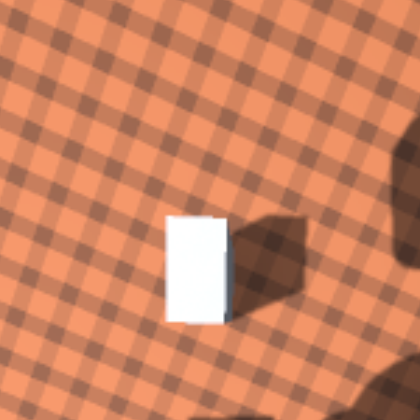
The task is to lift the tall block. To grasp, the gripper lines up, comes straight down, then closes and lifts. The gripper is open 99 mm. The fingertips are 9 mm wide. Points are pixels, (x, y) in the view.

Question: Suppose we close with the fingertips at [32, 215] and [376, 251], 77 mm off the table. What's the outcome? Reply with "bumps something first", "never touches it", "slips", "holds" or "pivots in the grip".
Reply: holds
